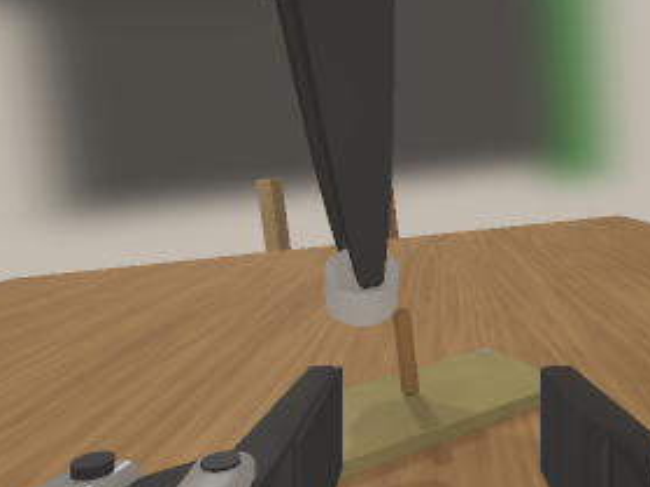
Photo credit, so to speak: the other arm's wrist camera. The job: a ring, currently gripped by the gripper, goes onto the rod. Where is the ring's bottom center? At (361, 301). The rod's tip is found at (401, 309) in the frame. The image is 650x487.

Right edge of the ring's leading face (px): (397, 299)
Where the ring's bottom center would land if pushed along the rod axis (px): (363, 318)
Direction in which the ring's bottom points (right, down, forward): [-0.06, 0.83, 0.55]
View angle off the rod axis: 76 degrees
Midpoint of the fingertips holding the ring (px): (362, 279)

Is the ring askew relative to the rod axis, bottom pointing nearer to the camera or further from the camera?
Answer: Further

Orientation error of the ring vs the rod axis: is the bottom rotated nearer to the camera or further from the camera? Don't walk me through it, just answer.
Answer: Further

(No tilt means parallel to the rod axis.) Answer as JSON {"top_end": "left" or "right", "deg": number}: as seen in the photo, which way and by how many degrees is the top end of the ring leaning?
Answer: {"top_end": "right", "deg": 6}

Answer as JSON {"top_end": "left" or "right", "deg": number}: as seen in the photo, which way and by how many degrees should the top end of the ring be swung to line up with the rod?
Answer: {"top_end": "left", "deg": 6}
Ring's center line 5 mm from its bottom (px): (361, 290)

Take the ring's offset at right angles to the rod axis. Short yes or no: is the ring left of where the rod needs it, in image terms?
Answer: Yes

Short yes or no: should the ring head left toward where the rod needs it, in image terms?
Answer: No

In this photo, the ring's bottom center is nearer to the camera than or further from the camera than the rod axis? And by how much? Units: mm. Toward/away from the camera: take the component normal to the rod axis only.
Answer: Can't tell exactly from this view: somewhere between 15.0 mm nearer and 0.0 mm. A closer look or another angle would help.
